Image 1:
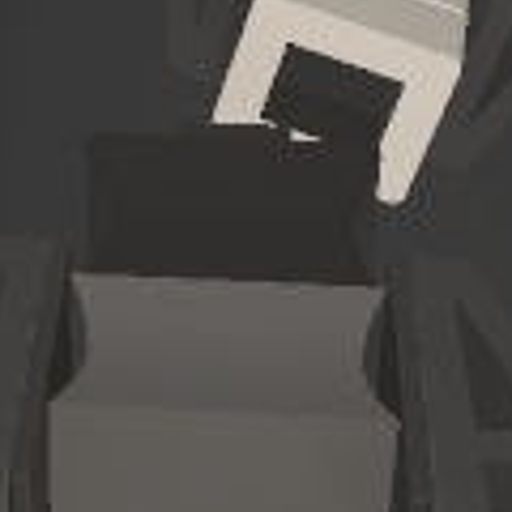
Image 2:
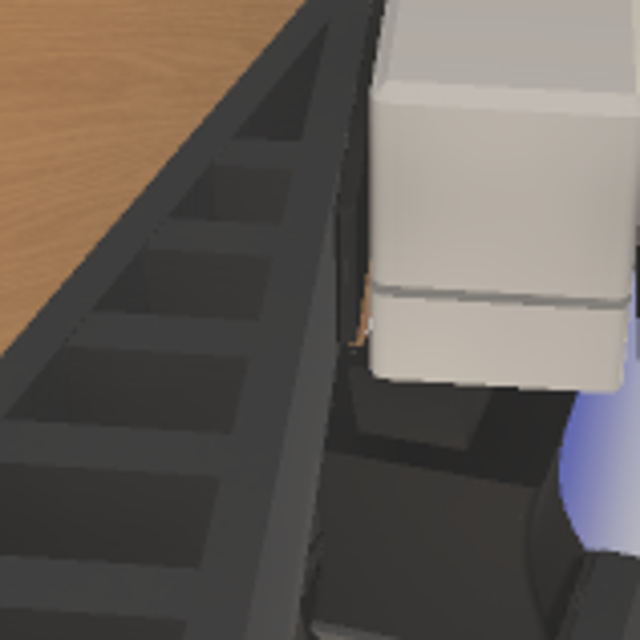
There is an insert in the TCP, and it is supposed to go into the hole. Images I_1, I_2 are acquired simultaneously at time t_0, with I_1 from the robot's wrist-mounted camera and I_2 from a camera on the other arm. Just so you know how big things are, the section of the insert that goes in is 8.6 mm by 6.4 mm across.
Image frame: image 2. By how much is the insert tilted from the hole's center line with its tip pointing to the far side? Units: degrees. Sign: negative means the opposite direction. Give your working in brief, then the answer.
Tip at [416, 345]
30 mm back along its center line: [458, 627]
If it were straight, that would be at [412, 607]
The difference has a component of 21.1 px to the near side
At about 10.56 px/mm, that's 21.1 / 10.56 = 2.0 mm
Its back end leans asin(2.0 / 30) = 4° that way, so its tip points to the far side
Final answer: 4
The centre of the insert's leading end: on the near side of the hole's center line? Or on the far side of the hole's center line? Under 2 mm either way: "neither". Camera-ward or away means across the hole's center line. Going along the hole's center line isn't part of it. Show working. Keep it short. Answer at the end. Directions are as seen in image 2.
Image 2: tip at [416, 345], hole at [499, 307]
Image 1: tip at [232, 157], hole at [331, 101]
Let g be the gap along the axis, d the offset away from image 2's camera, and s the offset to the right in image 2
s ≈ -5.9 mm
In image 2 it looks 3.1 mm out along the axis: 0.72 g - 0.69 d - 0.02 s = 3.1
In image 1 it looks 6.0 mm out along the axis: 0.52 g + 0.85 d + 0.14 s = 6.0
Solving: g = 7.5 mm, d = 3.5 mm
Final answer: far side
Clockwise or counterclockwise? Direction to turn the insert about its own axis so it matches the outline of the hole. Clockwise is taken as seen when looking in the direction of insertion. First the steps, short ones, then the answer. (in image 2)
Across its tip, its midline runs from [365, 337] to [469, 353]
Matched to the hole, that would run from [362, 347] to [471, 343]
So it's rolled about 15° counterclockwise
Final answer: clockwise
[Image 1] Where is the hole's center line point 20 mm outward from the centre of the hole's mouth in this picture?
[297, 244]
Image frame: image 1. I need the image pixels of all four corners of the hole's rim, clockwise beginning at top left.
[287, 41], [406, 83], [374, 158], [258, 118]
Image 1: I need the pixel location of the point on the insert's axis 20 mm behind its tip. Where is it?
[226, 311]
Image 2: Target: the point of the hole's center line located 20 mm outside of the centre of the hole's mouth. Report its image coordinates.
[489, 501]
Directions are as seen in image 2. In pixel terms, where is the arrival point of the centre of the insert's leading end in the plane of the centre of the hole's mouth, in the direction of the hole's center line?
[418, 270]
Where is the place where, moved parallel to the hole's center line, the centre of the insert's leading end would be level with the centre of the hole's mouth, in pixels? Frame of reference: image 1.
[248, 108]
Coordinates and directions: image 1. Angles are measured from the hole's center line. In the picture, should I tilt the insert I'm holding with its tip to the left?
No
